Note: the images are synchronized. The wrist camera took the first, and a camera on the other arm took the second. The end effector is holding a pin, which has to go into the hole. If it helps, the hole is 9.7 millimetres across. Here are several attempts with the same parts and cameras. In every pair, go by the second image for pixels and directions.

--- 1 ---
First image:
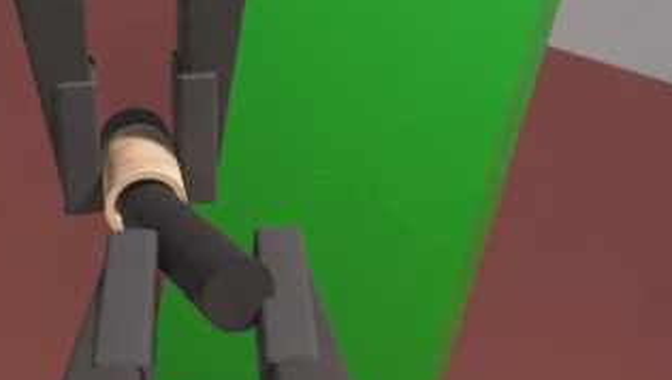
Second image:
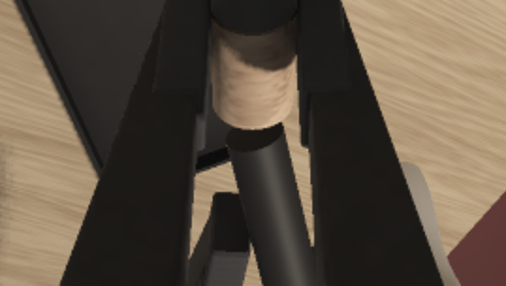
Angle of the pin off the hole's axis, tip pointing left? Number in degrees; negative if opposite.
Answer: 12
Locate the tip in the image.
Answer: [254, 133]
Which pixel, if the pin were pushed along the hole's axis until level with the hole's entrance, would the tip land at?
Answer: [254, 107]

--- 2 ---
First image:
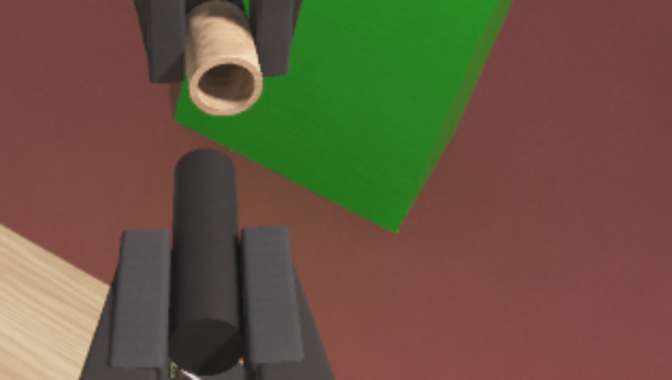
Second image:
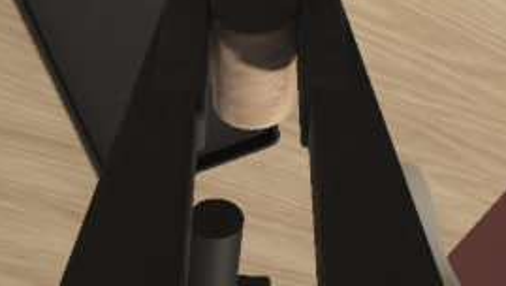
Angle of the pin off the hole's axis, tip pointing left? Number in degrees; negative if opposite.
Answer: -6
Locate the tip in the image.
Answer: [216, 218]
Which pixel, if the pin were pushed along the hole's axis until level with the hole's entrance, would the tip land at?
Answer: [214, 109]

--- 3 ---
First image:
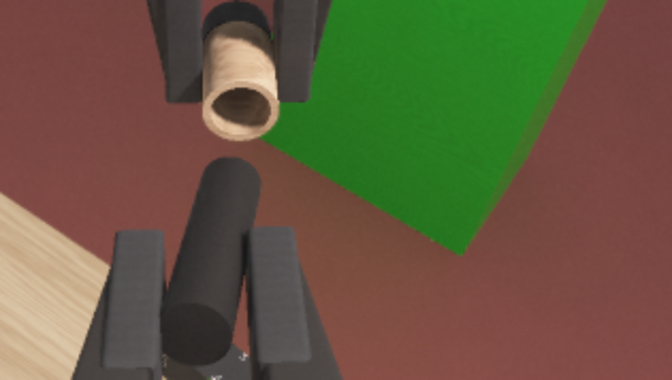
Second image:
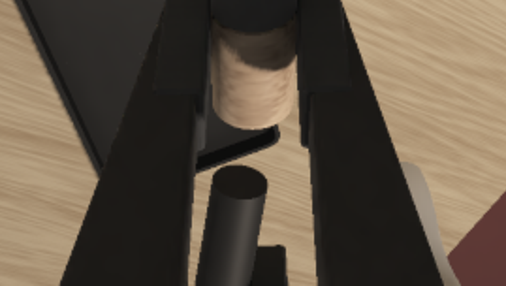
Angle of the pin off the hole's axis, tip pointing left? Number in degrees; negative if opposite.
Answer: -9
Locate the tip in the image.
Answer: [240, 181]
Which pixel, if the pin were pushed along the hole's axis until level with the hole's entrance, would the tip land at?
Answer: [239, 100]
